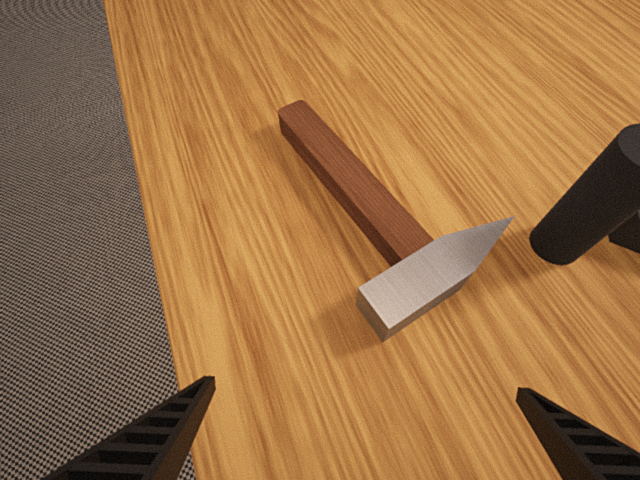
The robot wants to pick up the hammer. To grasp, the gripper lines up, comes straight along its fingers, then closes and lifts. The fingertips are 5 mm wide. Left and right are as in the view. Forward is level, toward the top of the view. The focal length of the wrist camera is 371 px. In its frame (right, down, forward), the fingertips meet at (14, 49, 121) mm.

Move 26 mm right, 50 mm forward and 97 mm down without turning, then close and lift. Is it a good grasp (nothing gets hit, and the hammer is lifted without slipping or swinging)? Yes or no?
No
